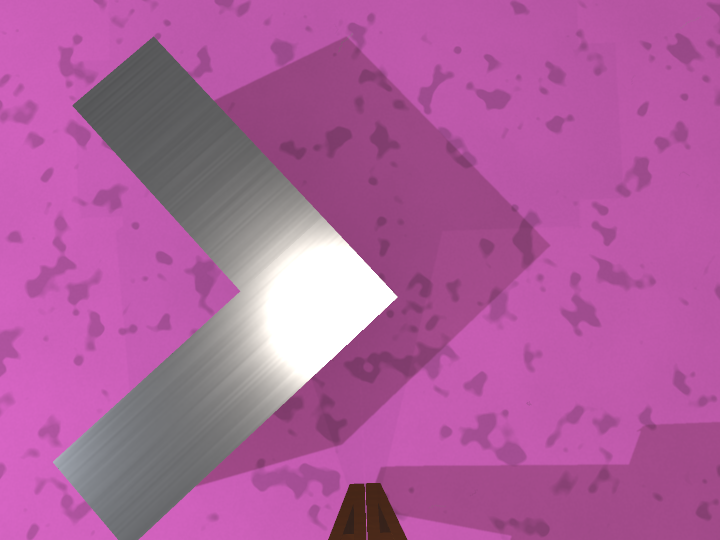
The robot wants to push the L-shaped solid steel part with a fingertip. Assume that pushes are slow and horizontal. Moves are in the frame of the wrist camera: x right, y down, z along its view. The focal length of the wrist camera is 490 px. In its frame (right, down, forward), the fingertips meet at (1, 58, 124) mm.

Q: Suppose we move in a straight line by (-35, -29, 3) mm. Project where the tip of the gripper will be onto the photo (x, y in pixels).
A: (231, 384)

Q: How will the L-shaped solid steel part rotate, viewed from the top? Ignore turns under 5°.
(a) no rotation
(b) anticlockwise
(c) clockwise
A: c
